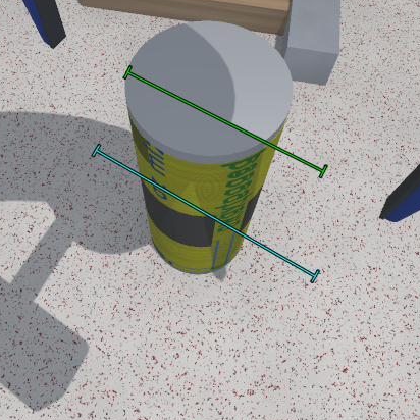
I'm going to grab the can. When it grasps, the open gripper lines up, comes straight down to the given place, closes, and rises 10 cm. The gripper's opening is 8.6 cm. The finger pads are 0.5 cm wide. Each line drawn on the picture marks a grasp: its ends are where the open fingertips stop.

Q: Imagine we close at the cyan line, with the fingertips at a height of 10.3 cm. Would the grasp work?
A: No.
